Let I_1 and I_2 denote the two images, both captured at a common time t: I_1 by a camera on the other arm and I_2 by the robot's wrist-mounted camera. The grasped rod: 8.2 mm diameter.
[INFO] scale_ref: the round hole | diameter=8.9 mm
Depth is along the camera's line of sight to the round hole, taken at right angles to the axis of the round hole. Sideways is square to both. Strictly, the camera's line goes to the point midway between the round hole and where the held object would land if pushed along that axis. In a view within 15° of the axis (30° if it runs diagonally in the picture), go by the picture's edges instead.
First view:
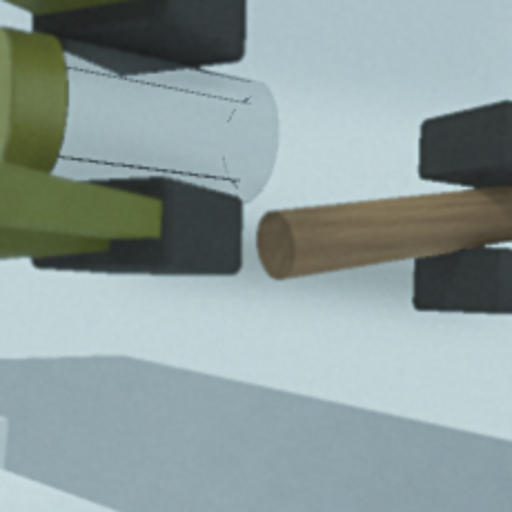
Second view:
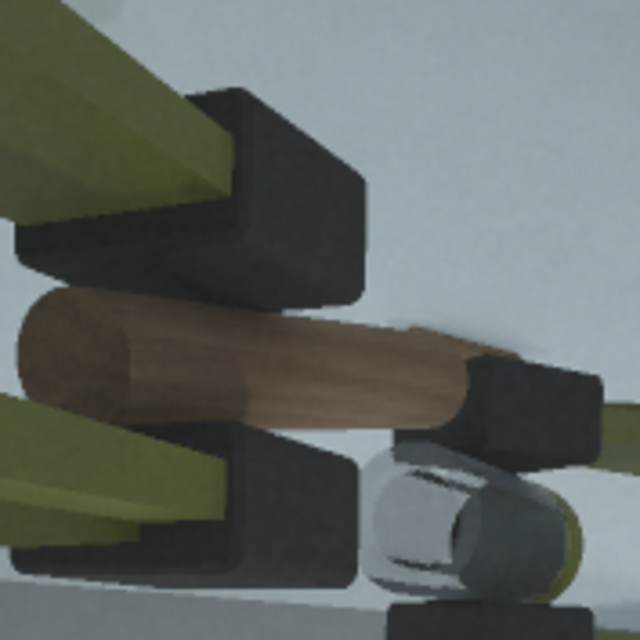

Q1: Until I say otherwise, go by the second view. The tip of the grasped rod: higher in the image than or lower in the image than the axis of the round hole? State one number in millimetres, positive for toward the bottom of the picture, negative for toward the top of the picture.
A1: -11.8

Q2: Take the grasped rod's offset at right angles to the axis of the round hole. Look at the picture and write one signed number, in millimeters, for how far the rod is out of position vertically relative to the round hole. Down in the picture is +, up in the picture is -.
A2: -11.8 mm

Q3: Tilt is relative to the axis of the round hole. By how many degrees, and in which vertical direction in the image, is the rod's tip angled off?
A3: 10° up

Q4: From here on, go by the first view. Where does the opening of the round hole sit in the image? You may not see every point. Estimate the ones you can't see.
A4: (246, 143)

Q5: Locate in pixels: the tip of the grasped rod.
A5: (274, 245)

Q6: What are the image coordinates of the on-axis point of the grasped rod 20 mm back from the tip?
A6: (403, 228)

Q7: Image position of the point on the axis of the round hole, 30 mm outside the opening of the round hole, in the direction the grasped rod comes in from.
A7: (436, 174)

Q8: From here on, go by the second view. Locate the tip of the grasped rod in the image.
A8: (426, 381)

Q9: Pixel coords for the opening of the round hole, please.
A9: (411, 518)

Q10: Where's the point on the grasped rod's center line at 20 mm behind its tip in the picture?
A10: (308, 374)

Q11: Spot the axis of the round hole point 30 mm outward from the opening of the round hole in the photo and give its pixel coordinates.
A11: (219, 468)

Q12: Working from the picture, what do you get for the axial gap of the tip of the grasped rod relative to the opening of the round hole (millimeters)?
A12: 2.7

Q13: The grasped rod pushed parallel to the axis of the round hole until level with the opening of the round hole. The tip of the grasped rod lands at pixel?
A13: (439, 387)

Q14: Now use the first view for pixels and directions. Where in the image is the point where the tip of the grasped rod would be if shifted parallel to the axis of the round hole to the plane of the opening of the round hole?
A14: (254, 243)
